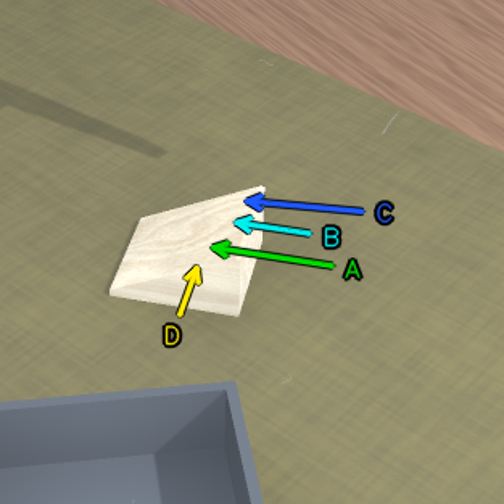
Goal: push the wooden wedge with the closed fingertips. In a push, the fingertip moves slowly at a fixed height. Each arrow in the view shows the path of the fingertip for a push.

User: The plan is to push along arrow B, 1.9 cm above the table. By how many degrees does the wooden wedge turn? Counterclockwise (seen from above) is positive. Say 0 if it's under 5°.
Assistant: 21
